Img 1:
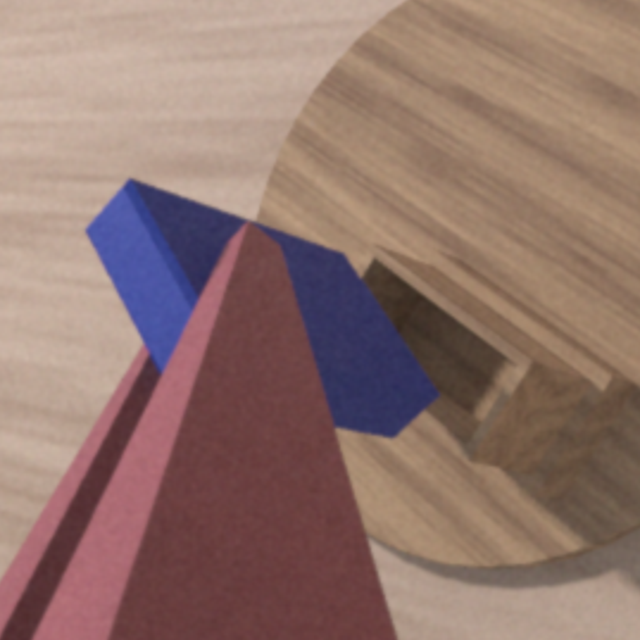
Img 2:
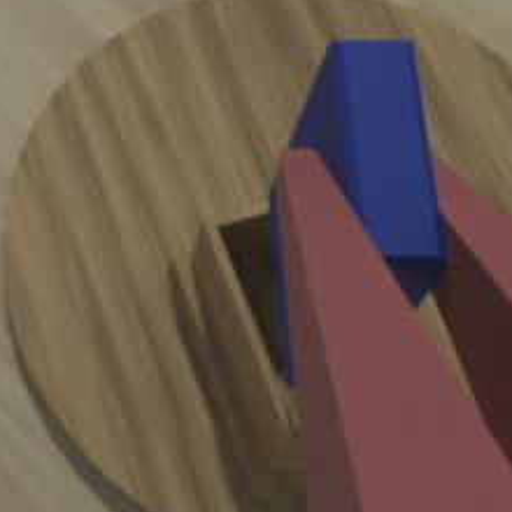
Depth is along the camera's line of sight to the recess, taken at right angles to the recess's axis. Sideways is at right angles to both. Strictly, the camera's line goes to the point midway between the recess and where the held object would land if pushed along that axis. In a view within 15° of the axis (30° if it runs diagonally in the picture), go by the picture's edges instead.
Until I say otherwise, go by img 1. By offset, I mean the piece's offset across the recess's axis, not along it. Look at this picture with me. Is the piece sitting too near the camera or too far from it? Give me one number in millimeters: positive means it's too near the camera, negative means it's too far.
+1 mm
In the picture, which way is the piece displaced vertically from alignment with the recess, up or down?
Down
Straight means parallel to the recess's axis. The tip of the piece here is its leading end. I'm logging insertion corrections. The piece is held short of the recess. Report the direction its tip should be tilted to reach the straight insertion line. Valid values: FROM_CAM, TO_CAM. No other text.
TO_CAM
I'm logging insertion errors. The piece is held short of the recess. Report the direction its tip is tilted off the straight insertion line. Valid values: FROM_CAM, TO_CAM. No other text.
FROM_CAM
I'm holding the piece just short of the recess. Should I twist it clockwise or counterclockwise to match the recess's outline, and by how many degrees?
Counterclockwise, 16.2 degrees.
